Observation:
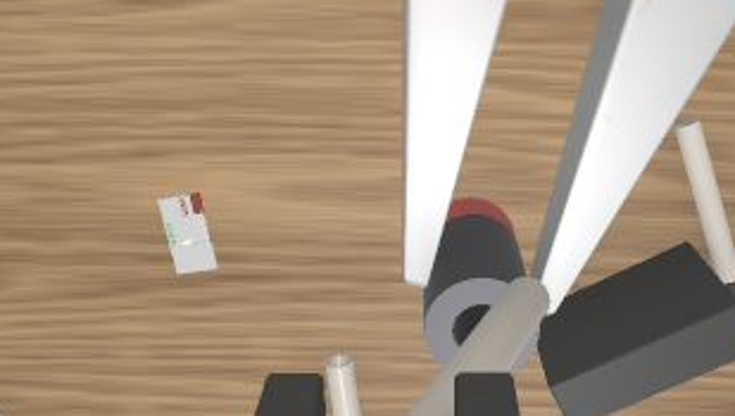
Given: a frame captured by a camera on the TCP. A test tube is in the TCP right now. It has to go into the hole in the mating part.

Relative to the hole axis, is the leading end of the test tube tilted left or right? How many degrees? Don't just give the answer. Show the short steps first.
Leading end at (529, 296)
30 mm back along its center line: (473, 375)
If it were straight, that would be at (552, 384)
The difference has a component of 76.6 px left
At about 6.66 px/mm, that's 76.6 / 6.66 = 11.5 mm
Its tail end leans asin(11.5 / 30) = 23° that way, so its leading end points right
Final answer: right, 23 degrees

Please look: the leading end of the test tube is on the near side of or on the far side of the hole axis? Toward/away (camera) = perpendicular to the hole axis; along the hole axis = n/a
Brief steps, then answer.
Leading end at (529, 296), hole at (481, 330)
Gap along the axis ≈ 1.6 mm
Pushed straight in, it lands at (528, 292)
Its miss has a component of 29.4 px to the near side
Scale that way ≈ 4.82 px/mm
Offset = 29.4 / 4.82 = 6.1 mm
Final answer: near side
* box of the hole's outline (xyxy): [455, 306, 508, 354]
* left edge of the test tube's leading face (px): (509, 296)
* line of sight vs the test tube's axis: 30 degrees
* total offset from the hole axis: 11.6 mm
